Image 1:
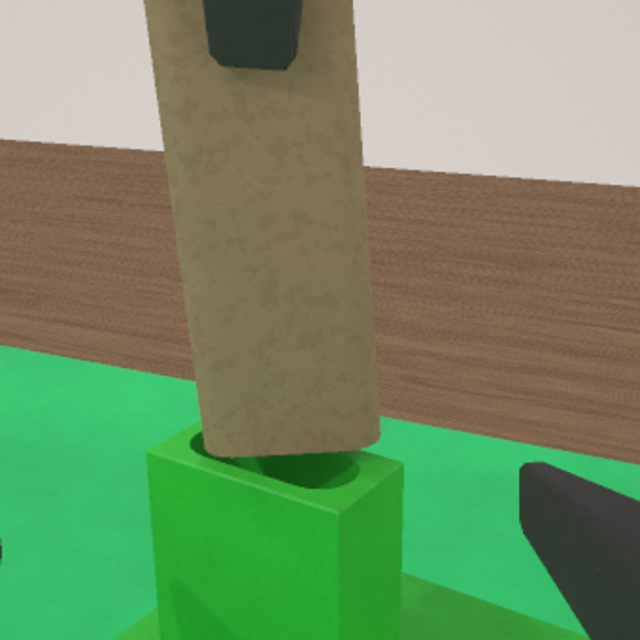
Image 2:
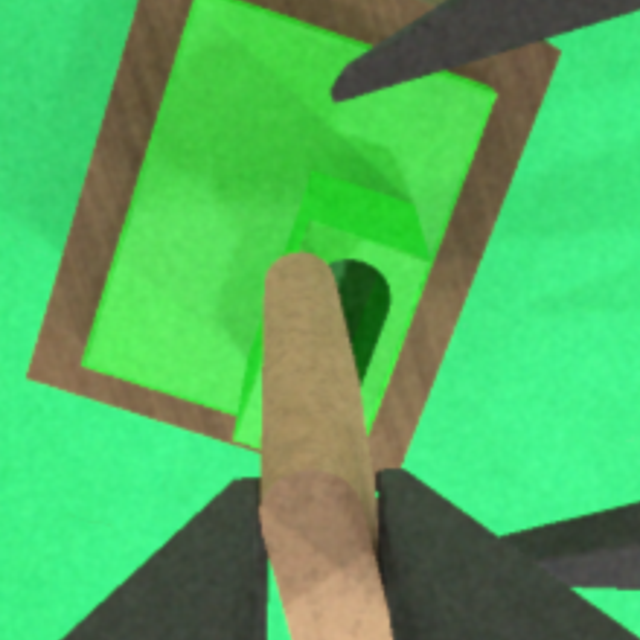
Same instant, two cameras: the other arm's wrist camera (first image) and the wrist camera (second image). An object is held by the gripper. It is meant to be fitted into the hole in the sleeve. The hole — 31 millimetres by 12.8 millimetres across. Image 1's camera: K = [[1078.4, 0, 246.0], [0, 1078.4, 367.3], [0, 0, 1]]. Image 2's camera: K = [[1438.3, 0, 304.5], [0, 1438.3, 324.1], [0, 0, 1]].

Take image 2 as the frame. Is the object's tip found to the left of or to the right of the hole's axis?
left
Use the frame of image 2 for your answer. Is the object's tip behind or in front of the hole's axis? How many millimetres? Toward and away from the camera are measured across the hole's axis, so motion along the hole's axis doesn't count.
2.6 mm in front
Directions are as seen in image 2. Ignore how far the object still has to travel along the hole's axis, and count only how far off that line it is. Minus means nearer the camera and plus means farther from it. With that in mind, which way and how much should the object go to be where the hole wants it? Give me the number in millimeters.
+2.6 mm
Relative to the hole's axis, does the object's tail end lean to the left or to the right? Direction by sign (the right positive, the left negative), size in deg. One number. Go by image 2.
2.0
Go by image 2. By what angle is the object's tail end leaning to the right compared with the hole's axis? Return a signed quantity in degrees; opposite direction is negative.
2.0
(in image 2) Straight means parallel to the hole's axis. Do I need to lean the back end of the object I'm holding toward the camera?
Yes.
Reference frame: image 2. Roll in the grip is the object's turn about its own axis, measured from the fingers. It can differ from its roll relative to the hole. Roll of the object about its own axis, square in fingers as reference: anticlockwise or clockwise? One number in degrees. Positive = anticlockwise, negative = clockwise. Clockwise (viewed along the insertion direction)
9.6
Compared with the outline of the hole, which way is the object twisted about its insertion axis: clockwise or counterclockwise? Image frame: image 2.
It's twisted counterclockwise.
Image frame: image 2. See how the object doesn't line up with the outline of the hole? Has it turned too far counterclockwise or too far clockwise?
counterclockwise
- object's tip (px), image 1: [291, 438]
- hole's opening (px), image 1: [272, 455]
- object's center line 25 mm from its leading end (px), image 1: [277, 294]
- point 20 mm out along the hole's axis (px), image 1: [269, 339]
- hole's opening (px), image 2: [329, 352]
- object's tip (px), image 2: [313, 340]
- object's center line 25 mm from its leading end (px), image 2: [317, 406]
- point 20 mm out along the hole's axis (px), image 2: [330, 396]
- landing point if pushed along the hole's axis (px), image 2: [313, 336]
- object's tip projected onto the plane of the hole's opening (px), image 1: [292, 450]
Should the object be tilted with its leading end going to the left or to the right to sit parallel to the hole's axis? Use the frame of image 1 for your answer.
left
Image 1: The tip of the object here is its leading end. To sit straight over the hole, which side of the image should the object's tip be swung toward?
Left
